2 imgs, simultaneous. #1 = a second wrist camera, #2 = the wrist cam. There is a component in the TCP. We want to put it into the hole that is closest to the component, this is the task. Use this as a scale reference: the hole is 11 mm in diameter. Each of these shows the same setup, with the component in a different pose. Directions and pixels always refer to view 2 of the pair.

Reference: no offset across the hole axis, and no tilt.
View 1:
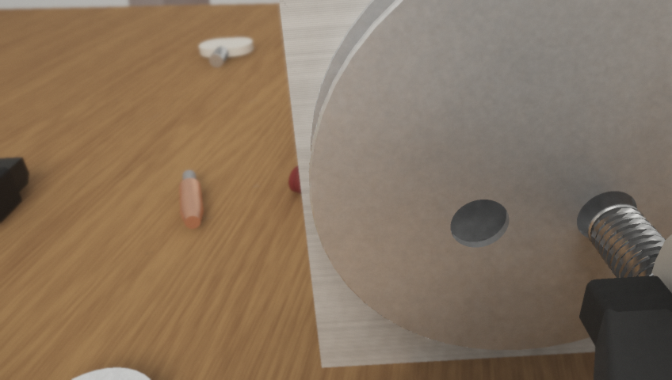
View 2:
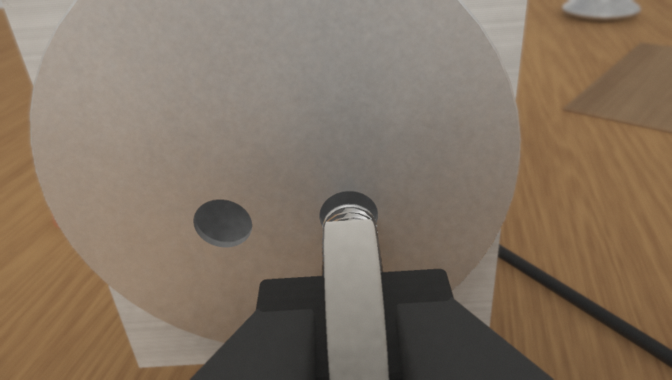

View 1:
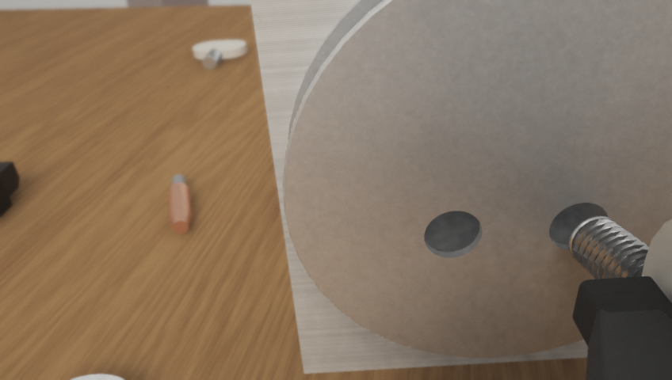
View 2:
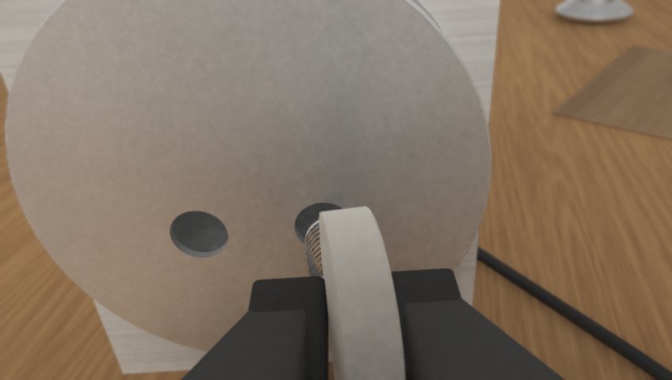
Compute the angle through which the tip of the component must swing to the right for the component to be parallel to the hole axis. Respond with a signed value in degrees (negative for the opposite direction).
6.6
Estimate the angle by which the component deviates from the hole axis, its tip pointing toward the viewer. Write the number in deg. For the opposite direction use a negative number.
-8.0
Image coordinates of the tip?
(330, 238)
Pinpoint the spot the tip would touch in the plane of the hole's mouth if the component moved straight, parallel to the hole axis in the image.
(330, 228)

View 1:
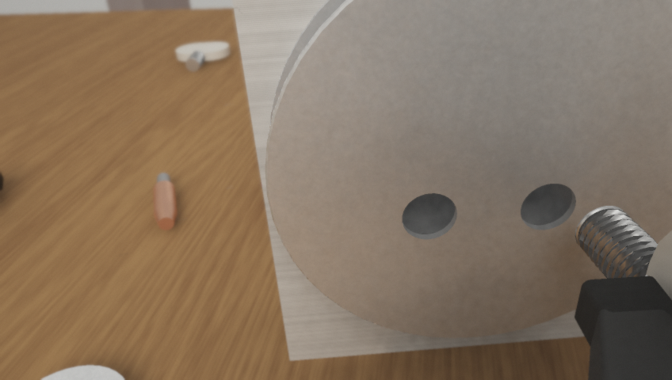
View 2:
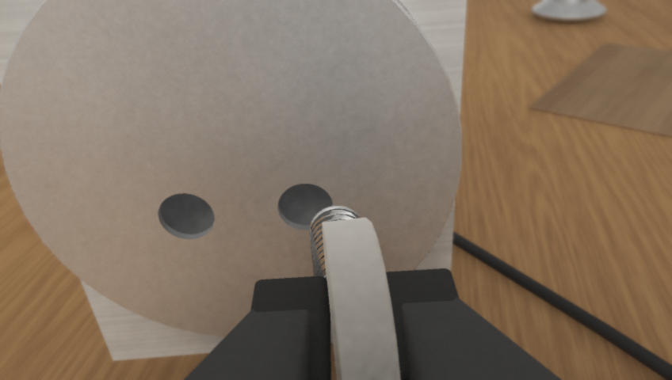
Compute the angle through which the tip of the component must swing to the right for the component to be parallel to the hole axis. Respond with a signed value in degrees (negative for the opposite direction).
3.1
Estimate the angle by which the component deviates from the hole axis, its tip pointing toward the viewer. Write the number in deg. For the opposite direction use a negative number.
-0.5
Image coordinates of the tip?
(335, 227)
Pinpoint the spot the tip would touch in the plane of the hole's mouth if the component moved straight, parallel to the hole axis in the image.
(333, 199)

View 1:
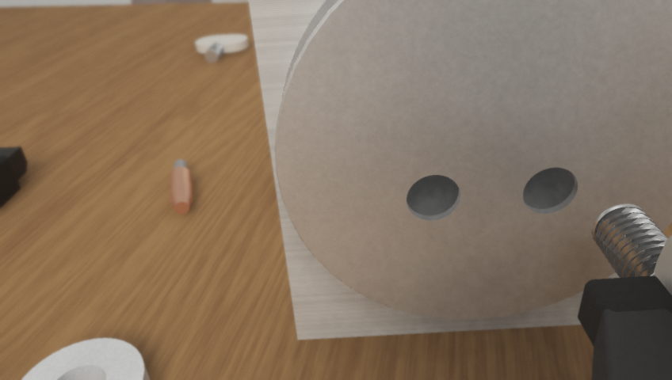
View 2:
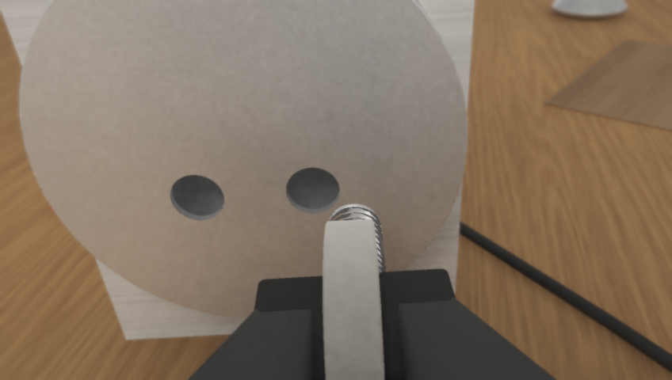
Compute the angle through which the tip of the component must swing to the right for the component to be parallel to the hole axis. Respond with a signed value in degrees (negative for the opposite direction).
-1.3
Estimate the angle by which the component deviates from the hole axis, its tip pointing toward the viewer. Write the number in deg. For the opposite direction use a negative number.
0.0
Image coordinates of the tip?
(354, 225)
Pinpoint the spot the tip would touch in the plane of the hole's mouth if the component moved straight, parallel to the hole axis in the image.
(351, 188)

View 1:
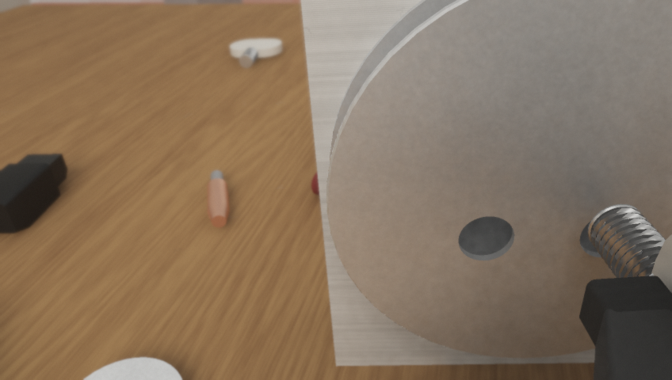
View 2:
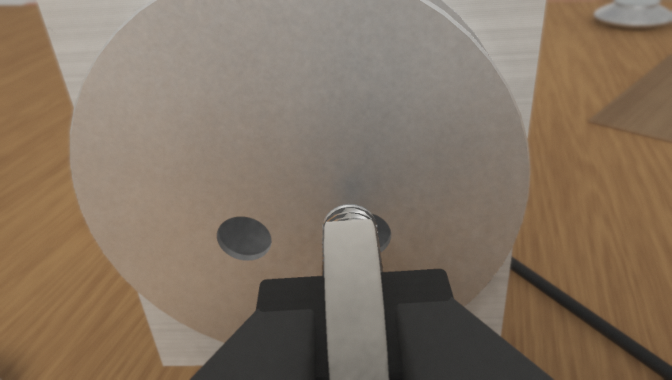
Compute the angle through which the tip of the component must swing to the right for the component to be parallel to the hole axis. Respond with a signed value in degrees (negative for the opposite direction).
3.2
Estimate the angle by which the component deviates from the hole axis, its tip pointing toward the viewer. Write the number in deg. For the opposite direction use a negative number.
-0.5
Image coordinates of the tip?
(349, 225)
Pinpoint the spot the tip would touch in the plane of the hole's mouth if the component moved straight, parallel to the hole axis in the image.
(349, 209)
